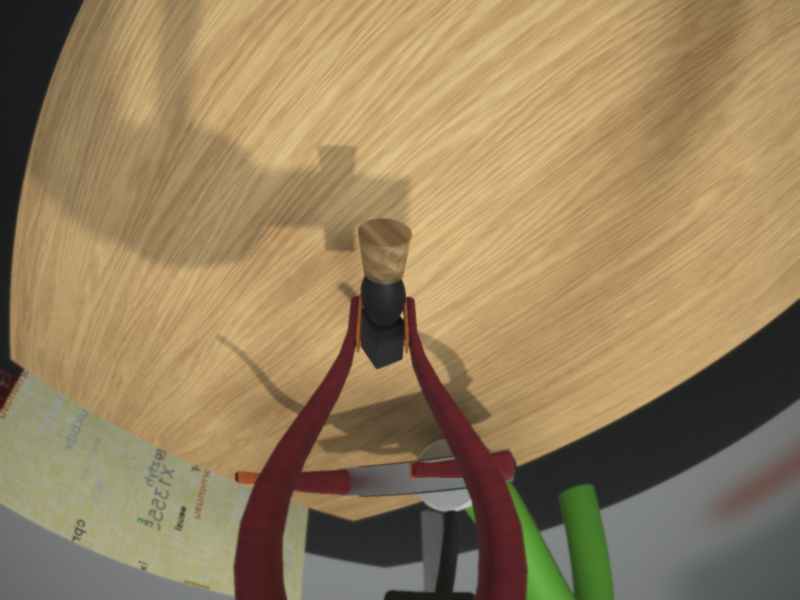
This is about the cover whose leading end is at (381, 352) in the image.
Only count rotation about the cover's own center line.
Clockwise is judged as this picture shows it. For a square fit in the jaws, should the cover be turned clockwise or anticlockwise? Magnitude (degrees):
clockwise, 29°
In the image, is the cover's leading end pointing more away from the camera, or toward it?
away
